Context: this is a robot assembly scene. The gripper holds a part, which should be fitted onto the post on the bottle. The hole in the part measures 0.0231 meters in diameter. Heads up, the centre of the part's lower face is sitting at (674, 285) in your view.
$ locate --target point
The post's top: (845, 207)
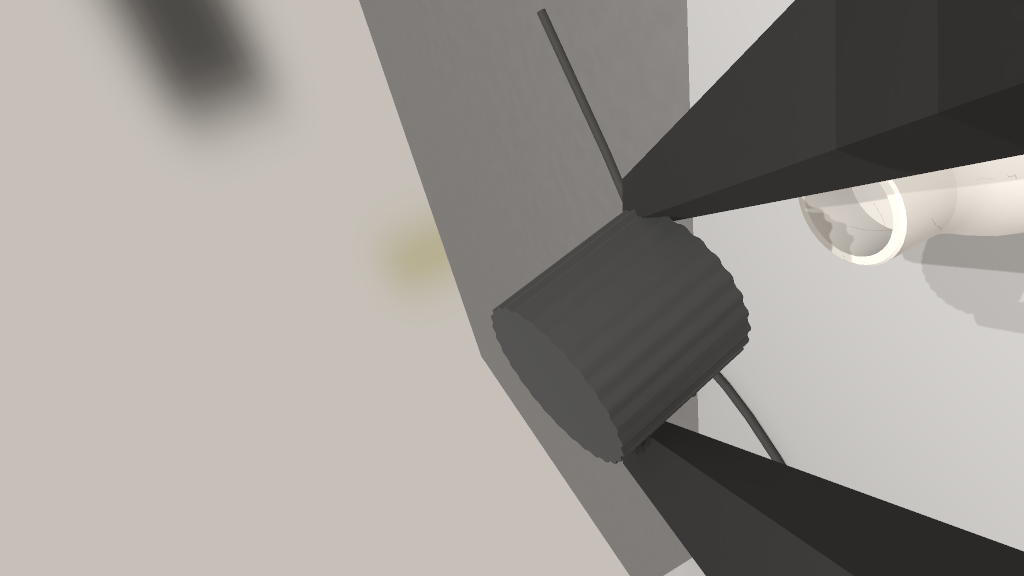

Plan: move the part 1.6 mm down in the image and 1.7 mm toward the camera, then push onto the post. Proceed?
No. Tilt the part's back end 11° up in the image and 4° away from the camera, pivoting on its leading end. Then make that move, and slide it straight on.
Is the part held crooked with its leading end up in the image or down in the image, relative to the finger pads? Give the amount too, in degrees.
up, 35°
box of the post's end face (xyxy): [797, 148, 901, 264]
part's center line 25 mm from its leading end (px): (555, 384)
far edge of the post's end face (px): (808, 226)
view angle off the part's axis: 61°
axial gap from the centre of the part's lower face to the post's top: 32.1 mm
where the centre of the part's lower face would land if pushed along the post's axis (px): (834, 202)
